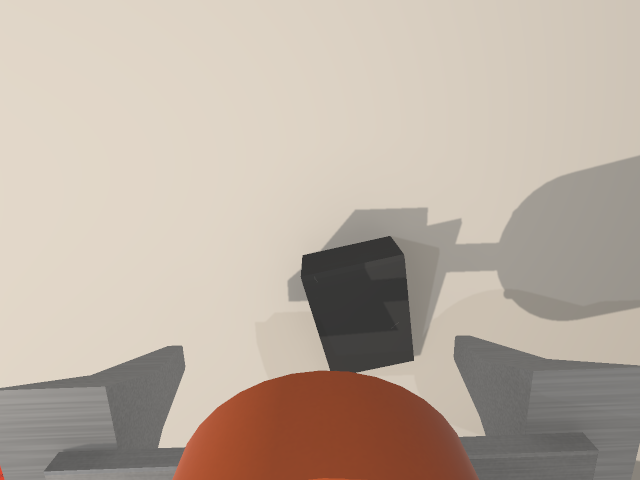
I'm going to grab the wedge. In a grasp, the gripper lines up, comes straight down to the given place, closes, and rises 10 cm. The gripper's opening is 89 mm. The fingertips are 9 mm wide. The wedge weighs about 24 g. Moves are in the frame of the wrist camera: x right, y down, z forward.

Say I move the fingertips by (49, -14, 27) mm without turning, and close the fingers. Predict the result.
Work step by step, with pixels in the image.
Open fingertips: (331, 299) and (554, 292)
Their height above the table: 4 mm
Way in: a finger hits the wedge at (324, 307).
Answer: A finger hits the wedge on the way in.
